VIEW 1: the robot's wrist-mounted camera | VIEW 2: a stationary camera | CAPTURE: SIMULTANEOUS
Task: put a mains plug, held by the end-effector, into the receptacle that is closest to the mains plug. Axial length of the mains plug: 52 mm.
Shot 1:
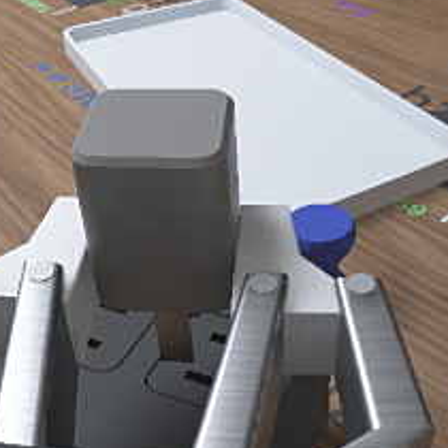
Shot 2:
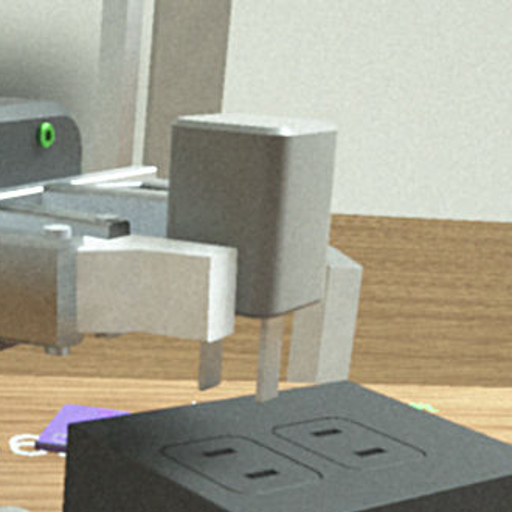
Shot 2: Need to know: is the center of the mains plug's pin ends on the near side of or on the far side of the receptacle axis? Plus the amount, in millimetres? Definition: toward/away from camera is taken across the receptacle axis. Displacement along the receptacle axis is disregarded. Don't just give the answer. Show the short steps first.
Shot 2: lower end at (237, 394), receptacle at (240, 463)
Shot 1: lower end at (181, 337), receptacle at (214, 359)
Let g be the gap along the axis, d the offset away from shot 2's camera, and s the offset to the right in shot 2
s ≈ -2.0 mm
In shot 2 it looks 13.2 mm out along the axis: 0.94 g + 0.34 d = 13.2
In shot 1 it looks -6.0 mm across the axis (right is positive): -0.95 d - 0.33 s = -6.0
Solving: g = 11.5 mm, d = 7.0 mm
Final answer: Far side, 7.0 mm

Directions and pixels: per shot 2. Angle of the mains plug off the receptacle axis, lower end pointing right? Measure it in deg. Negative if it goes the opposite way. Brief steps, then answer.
Lower end at (237, 394)
50 mm back along its center line: (255, 129)
If it were straight, that would be at (265, 130)
The difference has a component of 9.8 px left
At about 5.55 px/mm, that's 9.8 / 5.55 = 1.8 mm
Its top leans asin(1.8 / 50) = 2° that way, so its lower end points right
Final answer: 2

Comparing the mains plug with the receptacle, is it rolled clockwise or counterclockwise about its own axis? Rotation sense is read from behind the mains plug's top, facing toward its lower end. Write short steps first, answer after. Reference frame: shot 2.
Across its lower end, its midline runs from (205, 387) to (269, 401)
Matched to the receptacle, that would run from (214, 385) to (261, 403)
So it's rolled about 20° counterclockwise
Final answer: Counterclockwise
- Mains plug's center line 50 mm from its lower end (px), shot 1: (155, 128)
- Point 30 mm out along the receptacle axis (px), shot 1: (203, 252)
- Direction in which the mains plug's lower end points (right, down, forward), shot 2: [-0.04, 0.94, 0.32]
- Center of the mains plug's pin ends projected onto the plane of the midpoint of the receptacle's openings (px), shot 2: (231, 449)
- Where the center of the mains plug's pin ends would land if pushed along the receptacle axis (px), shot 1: (186, 375)
